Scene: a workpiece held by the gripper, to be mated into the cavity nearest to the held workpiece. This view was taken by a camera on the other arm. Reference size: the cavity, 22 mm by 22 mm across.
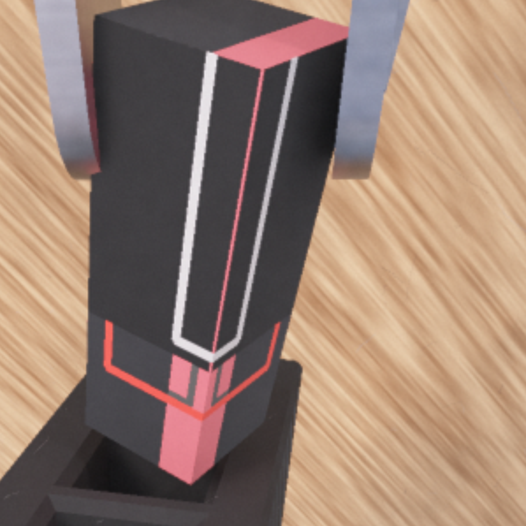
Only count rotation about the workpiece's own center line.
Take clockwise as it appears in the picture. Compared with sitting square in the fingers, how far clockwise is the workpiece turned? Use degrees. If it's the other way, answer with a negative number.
26
